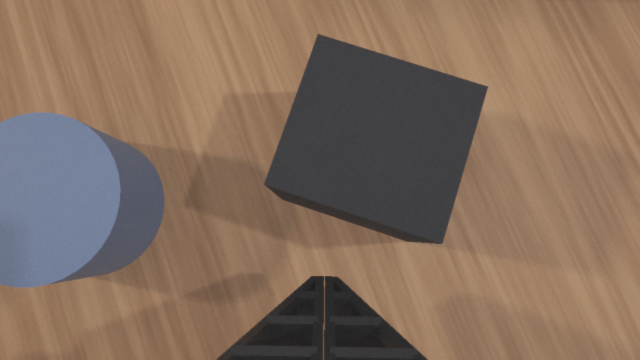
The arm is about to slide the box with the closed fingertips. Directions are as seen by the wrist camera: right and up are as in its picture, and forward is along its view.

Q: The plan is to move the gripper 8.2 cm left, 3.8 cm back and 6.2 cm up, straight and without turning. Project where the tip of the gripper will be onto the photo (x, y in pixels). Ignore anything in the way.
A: [14, 90]

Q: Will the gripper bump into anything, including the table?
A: No.

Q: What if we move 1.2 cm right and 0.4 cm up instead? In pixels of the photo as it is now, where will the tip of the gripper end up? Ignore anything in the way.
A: [357, 276]
